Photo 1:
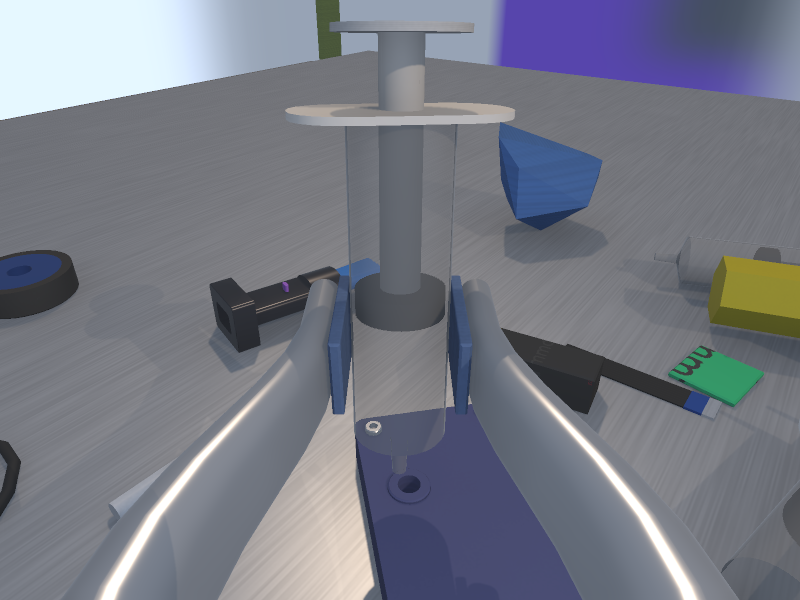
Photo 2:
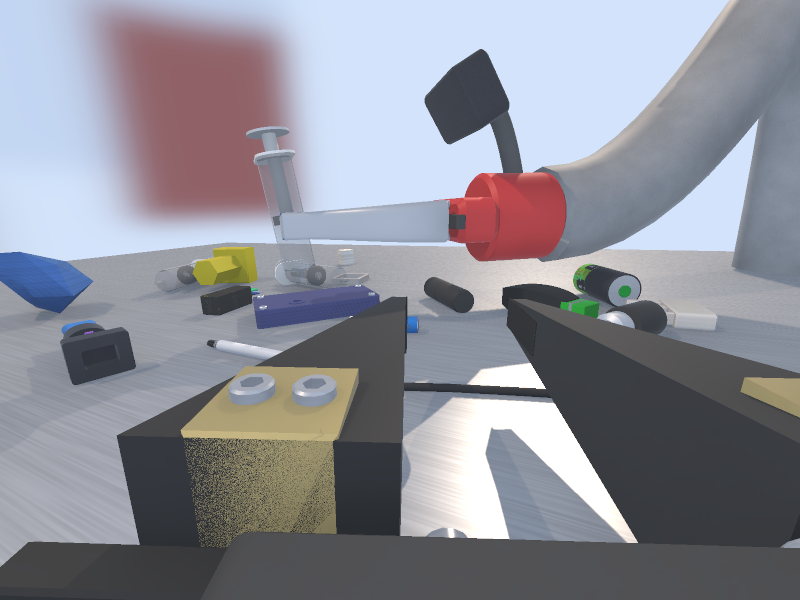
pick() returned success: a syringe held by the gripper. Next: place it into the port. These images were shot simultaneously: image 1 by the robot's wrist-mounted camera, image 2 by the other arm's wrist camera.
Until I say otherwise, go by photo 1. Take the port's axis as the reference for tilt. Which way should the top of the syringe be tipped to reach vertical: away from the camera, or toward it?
toward
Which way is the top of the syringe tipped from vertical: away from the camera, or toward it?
away
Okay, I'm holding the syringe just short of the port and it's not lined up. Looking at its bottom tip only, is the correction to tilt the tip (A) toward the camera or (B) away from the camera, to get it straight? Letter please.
B
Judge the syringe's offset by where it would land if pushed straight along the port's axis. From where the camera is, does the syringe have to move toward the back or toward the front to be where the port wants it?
back
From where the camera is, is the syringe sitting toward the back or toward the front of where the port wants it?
front
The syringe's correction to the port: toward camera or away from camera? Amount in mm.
Away from camera, 6.0 mm.
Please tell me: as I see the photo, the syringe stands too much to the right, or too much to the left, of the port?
Too much to the left
